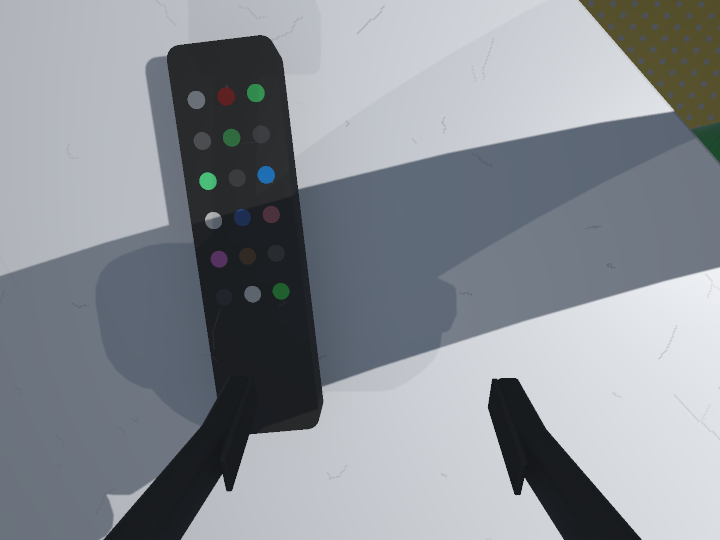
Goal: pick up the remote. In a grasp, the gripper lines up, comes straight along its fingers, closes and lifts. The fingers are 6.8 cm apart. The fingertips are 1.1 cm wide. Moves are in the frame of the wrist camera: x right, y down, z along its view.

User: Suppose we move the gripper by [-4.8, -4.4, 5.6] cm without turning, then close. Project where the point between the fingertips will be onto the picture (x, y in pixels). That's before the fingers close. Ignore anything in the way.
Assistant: [253, 250]

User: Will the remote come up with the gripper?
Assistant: Yes

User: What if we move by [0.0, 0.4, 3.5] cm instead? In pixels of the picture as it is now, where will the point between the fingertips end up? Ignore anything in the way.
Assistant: [369, 377]

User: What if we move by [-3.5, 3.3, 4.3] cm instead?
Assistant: [279, 447]

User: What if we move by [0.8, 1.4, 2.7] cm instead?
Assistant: [393, 412]

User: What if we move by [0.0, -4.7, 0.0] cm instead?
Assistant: [372, 230]

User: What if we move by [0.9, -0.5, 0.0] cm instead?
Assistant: [403, 375]

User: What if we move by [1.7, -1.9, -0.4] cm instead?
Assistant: [433, 327]

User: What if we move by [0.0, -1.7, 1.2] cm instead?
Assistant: [371, 328]

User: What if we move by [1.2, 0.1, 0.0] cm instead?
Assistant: [413, 394]
